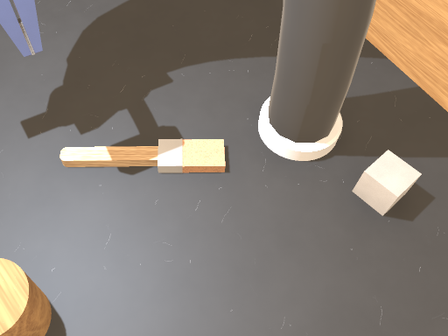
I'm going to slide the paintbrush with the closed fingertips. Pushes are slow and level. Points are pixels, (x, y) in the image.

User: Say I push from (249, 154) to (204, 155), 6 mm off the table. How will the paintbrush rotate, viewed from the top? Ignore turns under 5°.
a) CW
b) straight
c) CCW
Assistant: b
